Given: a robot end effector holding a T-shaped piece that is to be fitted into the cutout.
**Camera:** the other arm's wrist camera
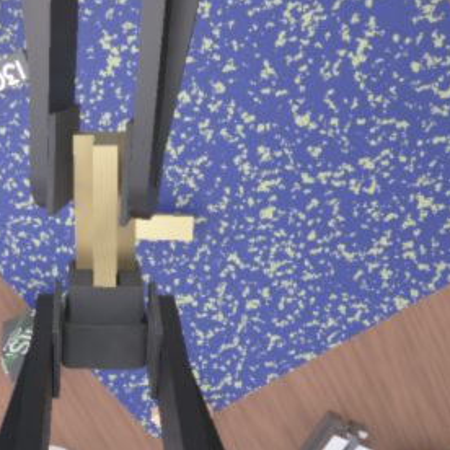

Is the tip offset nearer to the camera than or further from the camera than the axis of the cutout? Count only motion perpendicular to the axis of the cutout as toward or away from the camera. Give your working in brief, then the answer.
Tip at (105, 273), cutout at (105, 272)
Gap along the axis ≈ 0.5 mm
Pushed straight in, it lands at (105, 275)
Its miss has a component of 3.1 px nearer to the camera
Scale that way ≈ 1.39 px/mm
Offset = 3.1 / 1.39 = 2.2 mm
Answer: nearer
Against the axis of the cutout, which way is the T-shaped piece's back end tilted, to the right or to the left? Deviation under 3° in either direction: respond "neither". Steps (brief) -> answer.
Tip at (105, 273)
30 mm back along its center line: (105, 162)
If it were straight, that would be at (108, 161)
The difference has a component of 2.8 px to the left
At about 4.04 px/mm, that's 2.8 / 4.04 = 0.7 mm
Its back end leans asin(0.7 / 30) = 1° that way, so its tip points to the right
Answer: neither
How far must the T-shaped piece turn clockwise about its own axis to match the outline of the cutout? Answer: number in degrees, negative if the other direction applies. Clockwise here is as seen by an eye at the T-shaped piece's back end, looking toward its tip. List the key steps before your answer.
Across its tip, its midline runs from (75, 273) to (135, 274)
Matched to the cutout, that would run from (75, 274) to (135, 273)
So it's rolled about 2° clockwise
Answer: -2
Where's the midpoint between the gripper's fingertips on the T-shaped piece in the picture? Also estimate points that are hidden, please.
(96, 210)
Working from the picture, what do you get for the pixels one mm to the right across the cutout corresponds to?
3.7
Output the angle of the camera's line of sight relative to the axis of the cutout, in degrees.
68
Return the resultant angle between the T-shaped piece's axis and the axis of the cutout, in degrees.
2
